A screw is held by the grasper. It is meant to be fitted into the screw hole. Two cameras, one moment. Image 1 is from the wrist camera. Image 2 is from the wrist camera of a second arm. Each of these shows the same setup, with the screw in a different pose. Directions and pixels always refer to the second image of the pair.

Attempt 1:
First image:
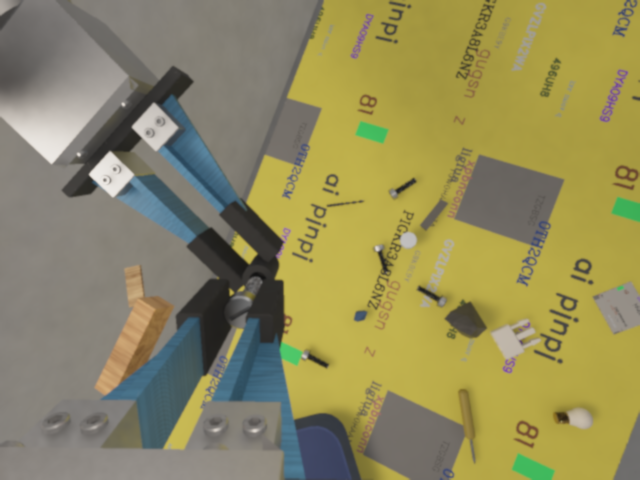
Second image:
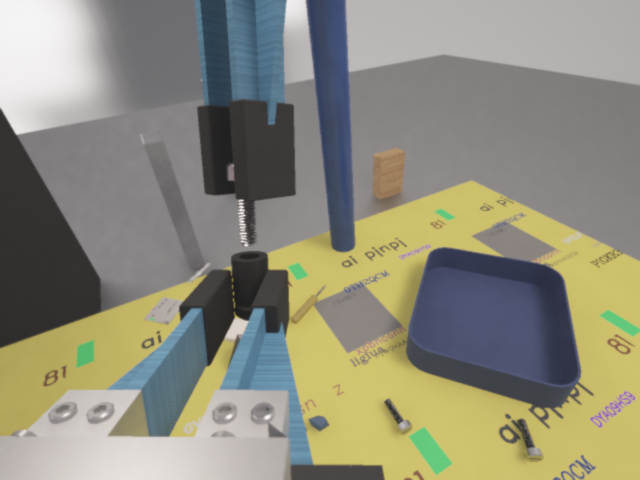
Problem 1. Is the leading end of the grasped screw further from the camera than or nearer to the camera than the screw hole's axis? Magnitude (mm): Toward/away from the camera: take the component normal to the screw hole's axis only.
0.0 mm
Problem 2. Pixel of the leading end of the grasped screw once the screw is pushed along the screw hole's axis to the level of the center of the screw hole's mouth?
(249, 256)
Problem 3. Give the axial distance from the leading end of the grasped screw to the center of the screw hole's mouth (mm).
5.8 mm

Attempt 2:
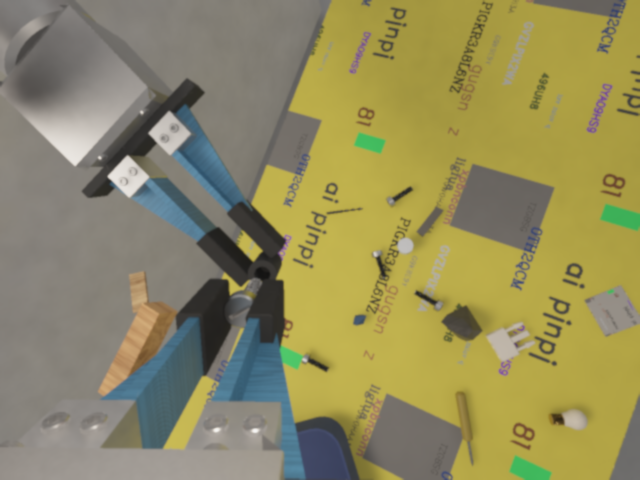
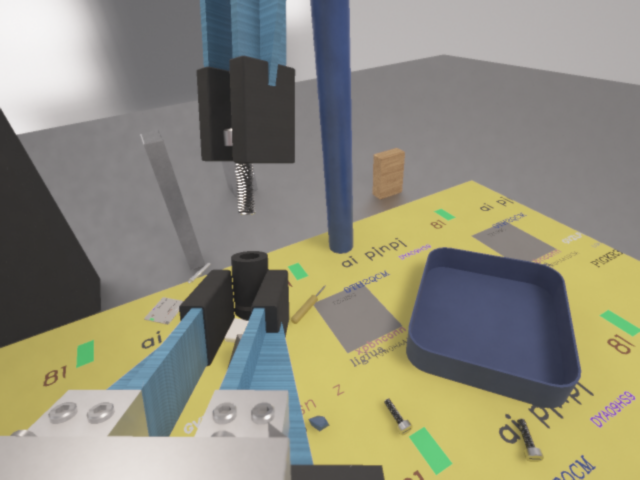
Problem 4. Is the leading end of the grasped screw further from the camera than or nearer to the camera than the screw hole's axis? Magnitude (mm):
nearer, 0.1 mm
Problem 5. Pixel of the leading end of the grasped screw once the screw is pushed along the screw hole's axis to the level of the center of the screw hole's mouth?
(249, 256)
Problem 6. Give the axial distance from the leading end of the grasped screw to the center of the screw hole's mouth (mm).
19.7 mm

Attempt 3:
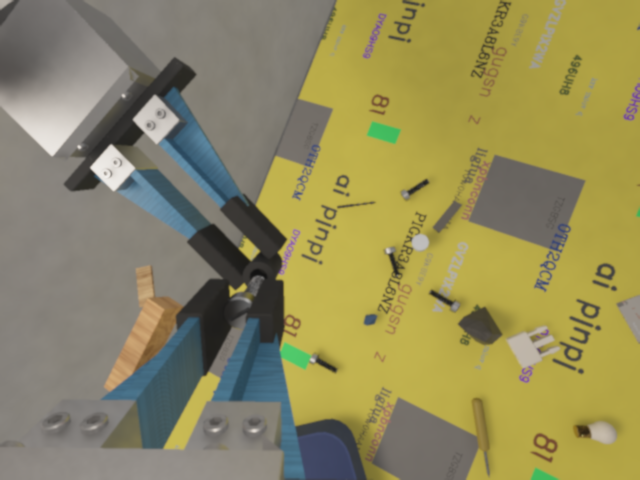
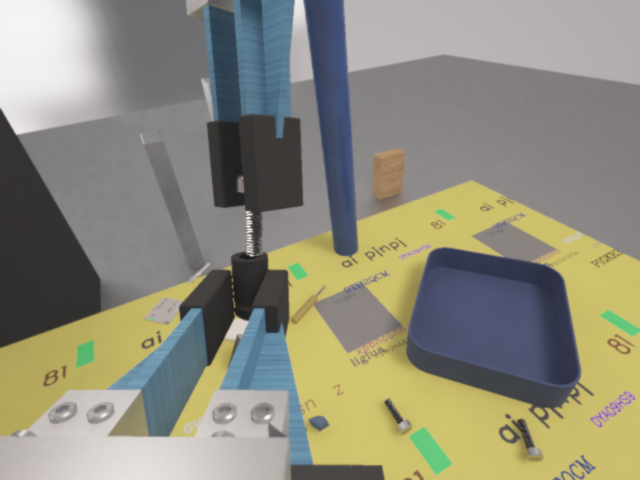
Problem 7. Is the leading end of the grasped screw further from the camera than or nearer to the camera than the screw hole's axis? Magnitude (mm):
further, 1.8 mm
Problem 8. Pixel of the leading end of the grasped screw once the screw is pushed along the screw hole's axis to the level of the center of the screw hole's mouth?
(254, 254)
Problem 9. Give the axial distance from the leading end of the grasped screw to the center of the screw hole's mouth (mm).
0.3 mm
